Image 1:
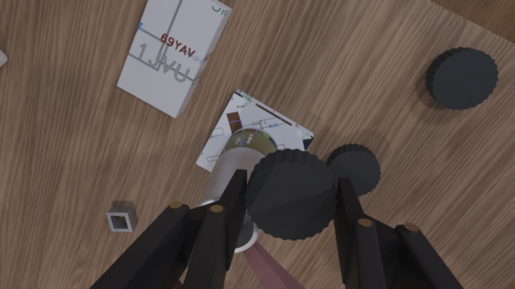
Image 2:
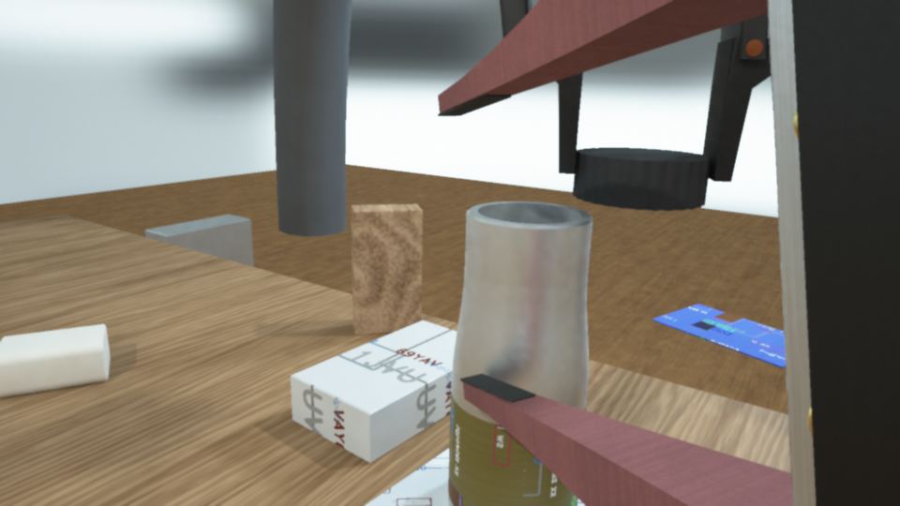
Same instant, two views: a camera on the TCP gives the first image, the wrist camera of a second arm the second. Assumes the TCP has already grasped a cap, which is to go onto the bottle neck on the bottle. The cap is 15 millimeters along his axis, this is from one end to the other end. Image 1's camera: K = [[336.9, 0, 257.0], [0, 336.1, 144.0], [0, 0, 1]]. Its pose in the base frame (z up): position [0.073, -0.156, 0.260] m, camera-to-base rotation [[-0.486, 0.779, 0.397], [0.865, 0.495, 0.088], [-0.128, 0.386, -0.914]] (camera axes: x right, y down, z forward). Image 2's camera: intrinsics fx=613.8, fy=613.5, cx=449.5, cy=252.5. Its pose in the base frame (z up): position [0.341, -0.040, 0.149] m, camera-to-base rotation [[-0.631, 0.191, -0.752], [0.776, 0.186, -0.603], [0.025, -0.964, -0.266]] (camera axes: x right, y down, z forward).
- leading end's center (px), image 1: [291, 187]
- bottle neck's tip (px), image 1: [226, 226]
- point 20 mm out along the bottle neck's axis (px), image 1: [217, 251]
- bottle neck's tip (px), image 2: [529, 212]
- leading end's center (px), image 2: [637, 198]
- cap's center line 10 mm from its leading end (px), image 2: [640, 167]
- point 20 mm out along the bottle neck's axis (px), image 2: [533, 144]
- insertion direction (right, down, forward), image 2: [-0.02, 0.96, 0.27]
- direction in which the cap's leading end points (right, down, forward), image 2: [-0.02, 0.96, 0.27]
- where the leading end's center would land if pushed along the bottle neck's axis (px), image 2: [636, 202]
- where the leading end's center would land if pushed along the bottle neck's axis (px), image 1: [291, 185]
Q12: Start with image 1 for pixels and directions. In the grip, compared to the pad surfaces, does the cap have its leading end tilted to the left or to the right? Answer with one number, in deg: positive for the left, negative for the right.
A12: 0.0
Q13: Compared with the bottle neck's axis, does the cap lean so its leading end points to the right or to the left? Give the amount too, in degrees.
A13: 0.0°
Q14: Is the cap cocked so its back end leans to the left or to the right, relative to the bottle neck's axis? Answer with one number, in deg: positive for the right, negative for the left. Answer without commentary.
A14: 0.0
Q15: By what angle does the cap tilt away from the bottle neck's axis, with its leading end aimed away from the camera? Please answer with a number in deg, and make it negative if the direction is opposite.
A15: 0.0
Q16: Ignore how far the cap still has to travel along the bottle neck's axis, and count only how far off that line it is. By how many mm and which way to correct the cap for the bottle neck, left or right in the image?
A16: 28 mm left
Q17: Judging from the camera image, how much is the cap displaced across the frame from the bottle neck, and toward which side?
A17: 28 mm toward the right
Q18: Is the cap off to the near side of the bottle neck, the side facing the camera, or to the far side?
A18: near
